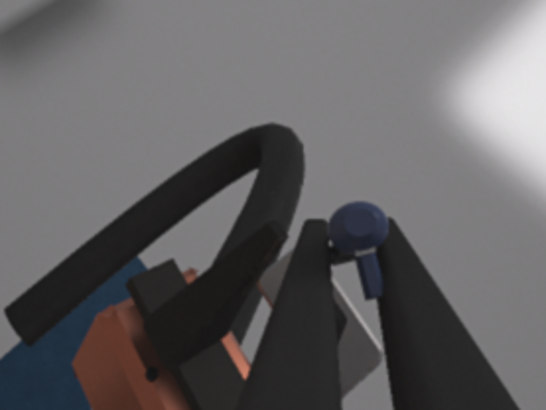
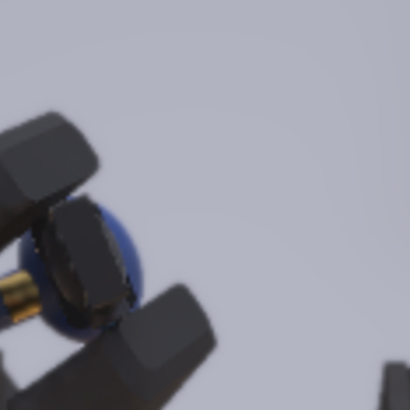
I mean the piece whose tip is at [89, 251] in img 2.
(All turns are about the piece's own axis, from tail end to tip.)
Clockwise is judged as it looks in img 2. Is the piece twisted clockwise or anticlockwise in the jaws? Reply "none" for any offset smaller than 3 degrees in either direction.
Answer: clockwise

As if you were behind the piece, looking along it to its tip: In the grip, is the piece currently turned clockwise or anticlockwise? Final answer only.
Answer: anticlockwise

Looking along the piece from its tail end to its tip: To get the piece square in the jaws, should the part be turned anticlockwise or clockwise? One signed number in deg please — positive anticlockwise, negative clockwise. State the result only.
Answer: -12

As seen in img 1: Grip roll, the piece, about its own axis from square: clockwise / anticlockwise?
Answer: anticlockwise
